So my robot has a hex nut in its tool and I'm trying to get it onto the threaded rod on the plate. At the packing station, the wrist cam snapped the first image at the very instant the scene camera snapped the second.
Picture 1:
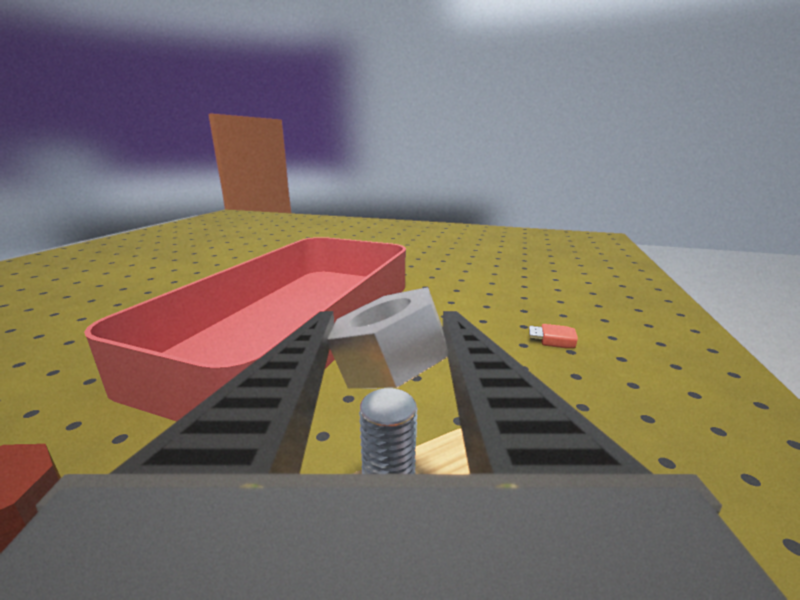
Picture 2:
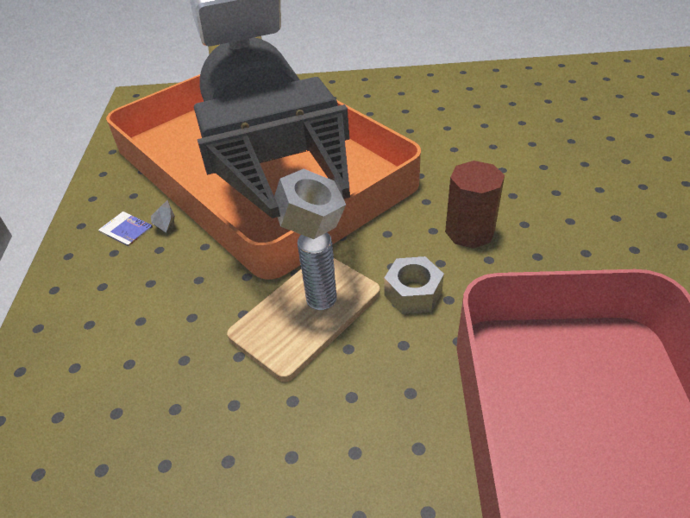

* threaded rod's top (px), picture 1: [388, 404]
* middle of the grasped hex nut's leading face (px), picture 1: [399, 360]
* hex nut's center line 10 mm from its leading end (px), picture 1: [387, 332]
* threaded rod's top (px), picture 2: [314, 239]
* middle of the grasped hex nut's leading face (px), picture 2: [304, 215]
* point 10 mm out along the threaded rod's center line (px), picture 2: [312, 226]
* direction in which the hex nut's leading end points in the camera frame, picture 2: [-0.32, 0.67, 0.67]
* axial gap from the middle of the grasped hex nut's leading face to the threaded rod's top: 18 mm
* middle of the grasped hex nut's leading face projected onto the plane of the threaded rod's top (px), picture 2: [307, 239]
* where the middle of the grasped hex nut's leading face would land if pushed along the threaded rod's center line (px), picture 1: [398, 407]
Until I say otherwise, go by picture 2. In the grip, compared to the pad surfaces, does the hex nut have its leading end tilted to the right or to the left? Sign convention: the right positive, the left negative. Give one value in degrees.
-20
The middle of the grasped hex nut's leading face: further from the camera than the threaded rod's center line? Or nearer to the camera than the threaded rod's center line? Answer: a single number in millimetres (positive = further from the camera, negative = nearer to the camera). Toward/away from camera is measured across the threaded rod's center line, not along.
1
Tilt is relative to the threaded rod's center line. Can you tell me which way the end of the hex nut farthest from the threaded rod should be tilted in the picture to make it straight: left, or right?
Left
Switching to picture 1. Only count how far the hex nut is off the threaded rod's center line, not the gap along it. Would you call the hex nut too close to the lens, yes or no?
Yes
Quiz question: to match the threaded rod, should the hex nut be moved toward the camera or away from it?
Away from it
